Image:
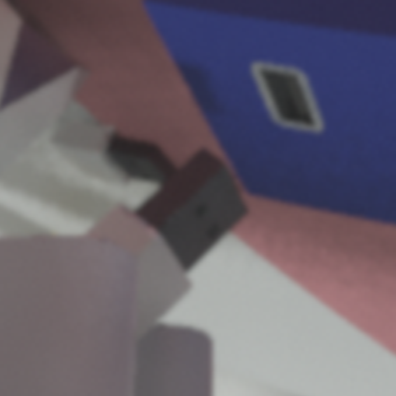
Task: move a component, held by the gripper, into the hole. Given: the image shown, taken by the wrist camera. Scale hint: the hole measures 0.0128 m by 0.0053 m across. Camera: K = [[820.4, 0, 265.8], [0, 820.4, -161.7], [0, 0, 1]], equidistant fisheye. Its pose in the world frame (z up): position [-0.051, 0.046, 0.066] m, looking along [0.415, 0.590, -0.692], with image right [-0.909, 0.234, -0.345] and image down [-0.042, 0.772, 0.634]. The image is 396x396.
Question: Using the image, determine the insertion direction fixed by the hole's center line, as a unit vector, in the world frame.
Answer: [0.00, 0.00, -1.00]
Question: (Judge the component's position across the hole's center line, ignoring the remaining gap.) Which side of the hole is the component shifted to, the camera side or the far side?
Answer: The far side, 2 mm.
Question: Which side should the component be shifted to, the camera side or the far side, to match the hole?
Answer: The camera side, 2 mm.
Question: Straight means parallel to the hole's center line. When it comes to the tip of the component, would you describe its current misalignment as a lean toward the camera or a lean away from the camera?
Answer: Toward
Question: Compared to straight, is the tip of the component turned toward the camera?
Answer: Yes
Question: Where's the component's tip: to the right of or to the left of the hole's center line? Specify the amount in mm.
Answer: Left, 3 mm
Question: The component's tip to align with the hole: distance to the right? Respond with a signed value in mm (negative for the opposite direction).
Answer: 3
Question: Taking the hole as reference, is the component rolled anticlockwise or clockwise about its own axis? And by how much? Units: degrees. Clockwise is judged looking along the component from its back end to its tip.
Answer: 0°
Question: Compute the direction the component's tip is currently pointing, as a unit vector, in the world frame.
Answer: [-0.36, 0.07, -0.93]
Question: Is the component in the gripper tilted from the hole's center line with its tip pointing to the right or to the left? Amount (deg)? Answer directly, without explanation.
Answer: Right, 21°
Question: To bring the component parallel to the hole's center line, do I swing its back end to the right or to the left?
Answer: Right
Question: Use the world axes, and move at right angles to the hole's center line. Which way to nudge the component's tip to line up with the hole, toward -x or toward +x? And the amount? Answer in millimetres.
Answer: -x, 4 mm
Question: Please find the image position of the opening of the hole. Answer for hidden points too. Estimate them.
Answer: [288, 98]
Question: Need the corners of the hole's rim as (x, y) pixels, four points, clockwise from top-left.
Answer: [258, 67], [297, 73], [316, 127], [280, 120]
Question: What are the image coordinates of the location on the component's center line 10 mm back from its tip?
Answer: [170, 234]
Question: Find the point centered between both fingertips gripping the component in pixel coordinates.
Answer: [90, 304]
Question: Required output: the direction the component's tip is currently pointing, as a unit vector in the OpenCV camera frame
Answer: [0.67, -0.52, 0.53]
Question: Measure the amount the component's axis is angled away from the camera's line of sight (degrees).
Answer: 76°
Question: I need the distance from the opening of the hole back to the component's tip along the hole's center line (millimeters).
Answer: 13 mm
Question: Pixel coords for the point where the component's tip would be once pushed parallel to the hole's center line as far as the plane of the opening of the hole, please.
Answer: [264, 95]
